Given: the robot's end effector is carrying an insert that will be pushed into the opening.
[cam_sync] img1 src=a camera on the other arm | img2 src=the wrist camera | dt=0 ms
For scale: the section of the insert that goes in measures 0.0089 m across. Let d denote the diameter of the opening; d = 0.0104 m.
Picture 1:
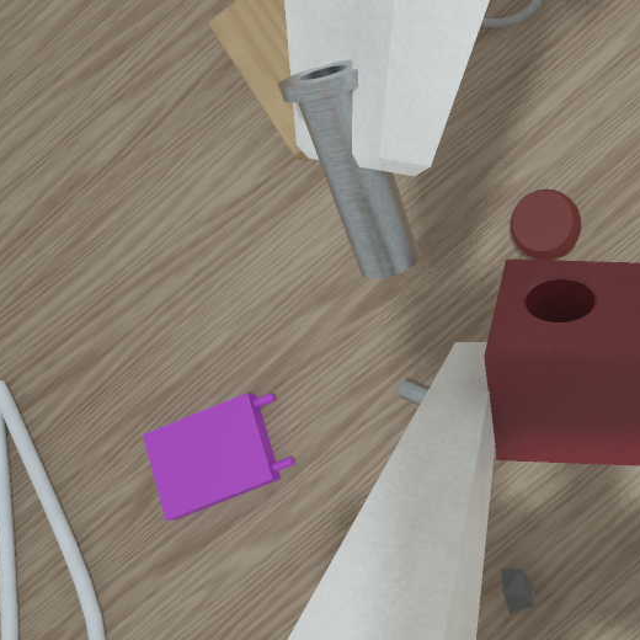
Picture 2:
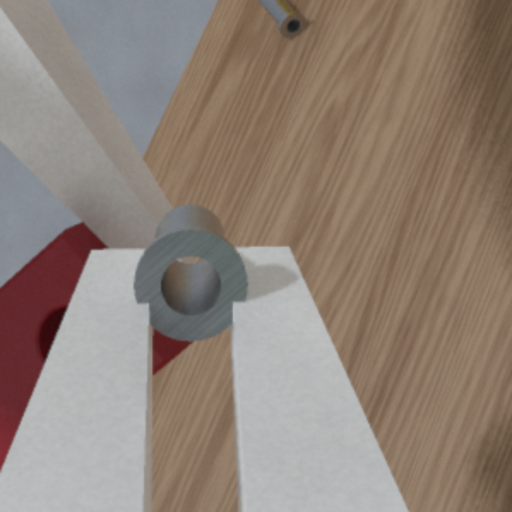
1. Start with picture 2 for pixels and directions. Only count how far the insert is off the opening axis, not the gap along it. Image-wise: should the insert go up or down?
Down
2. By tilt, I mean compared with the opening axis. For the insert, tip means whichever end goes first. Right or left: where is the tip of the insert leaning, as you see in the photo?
left
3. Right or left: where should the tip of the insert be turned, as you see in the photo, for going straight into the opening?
right
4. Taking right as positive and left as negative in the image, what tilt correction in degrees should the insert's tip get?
16°
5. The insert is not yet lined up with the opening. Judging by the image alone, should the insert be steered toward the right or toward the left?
Toward the left
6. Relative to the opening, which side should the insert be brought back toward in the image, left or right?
Left
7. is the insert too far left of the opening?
no
